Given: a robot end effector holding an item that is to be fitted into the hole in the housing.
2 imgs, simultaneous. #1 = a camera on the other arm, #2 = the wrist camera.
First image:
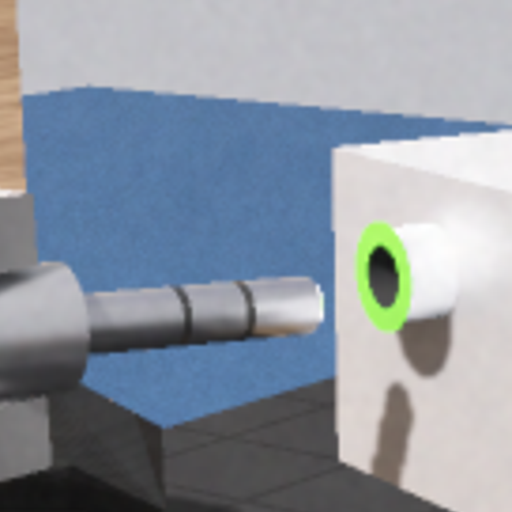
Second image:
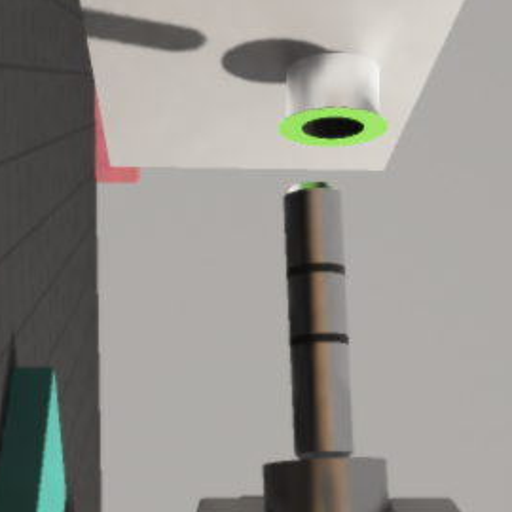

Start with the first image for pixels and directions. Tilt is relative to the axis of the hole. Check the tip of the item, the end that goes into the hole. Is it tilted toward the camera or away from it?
Away from it
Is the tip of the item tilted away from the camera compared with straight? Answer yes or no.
yes
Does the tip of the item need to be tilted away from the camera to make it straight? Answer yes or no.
no
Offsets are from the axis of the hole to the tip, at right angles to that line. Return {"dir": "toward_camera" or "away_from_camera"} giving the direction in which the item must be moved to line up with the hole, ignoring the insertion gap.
{"dir": "toward_camera"}
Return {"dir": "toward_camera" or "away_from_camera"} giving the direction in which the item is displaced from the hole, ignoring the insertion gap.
{"dir": "away_from_camera"}
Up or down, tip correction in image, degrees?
Up 2°
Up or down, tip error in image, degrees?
Down 2°
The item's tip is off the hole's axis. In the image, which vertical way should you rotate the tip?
Up
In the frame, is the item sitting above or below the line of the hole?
Below
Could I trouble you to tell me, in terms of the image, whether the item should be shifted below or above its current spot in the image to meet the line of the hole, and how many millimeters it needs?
Above, 2.0 mm
